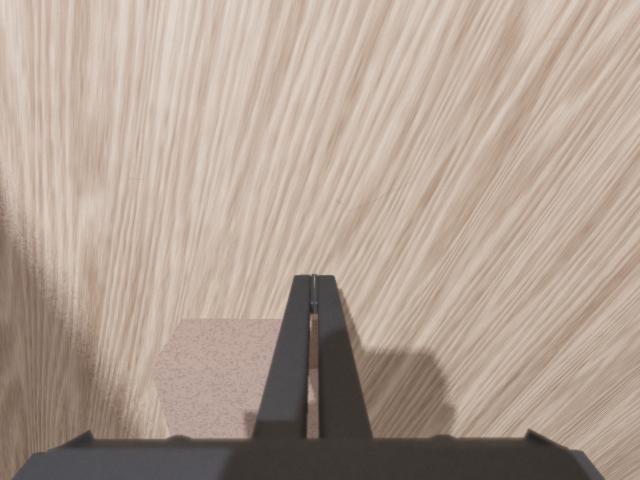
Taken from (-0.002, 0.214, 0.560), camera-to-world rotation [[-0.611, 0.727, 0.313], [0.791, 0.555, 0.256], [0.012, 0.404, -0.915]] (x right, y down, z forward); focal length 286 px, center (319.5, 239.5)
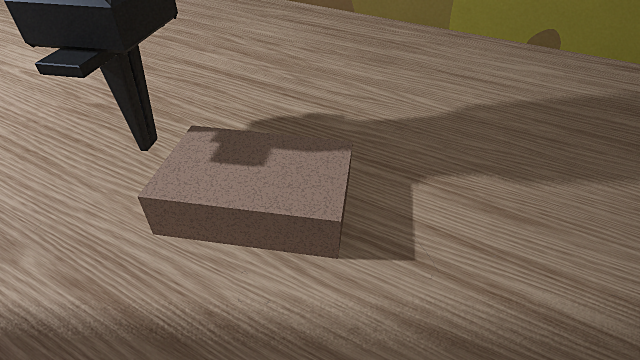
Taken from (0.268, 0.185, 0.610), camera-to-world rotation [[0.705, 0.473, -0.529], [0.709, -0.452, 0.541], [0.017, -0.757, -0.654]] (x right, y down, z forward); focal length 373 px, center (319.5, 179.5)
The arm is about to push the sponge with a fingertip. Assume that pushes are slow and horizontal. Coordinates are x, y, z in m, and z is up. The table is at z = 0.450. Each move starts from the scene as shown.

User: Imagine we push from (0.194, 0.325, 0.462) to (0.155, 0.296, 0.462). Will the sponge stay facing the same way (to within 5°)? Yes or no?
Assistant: Yes

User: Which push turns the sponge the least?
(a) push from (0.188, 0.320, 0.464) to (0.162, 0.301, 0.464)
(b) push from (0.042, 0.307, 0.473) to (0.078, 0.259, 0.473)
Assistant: (a)

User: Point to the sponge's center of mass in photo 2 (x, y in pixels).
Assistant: (257, 185)

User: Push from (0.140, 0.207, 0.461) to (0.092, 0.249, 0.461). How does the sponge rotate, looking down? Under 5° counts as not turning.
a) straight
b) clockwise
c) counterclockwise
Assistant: b

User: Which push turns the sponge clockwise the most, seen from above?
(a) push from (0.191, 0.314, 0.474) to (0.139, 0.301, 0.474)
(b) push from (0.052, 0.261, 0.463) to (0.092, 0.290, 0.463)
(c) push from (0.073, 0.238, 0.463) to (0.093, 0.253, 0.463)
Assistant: (b)

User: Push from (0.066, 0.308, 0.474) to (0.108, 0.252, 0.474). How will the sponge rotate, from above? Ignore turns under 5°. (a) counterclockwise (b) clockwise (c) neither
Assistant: a
